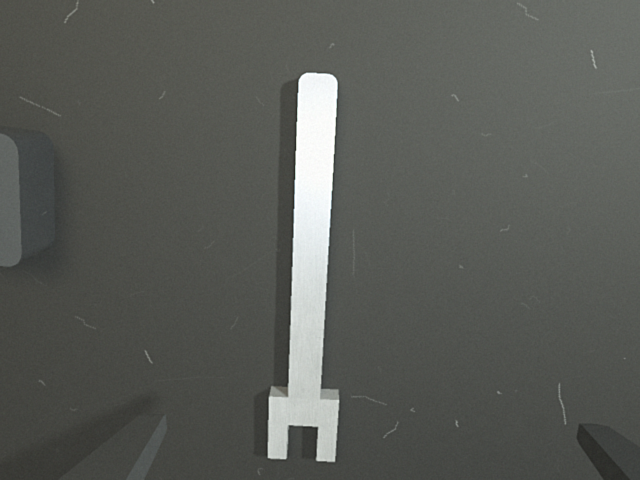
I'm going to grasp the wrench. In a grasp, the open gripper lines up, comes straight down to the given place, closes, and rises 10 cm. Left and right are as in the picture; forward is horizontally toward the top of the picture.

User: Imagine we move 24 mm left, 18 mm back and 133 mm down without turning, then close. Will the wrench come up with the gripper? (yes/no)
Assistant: yes

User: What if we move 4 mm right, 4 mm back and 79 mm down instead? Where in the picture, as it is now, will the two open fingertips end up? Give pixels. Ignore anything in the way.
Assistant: (246, 297) and (479, 301)

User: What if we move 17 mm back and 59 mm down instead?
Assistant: (227, 357) and (483, 363)
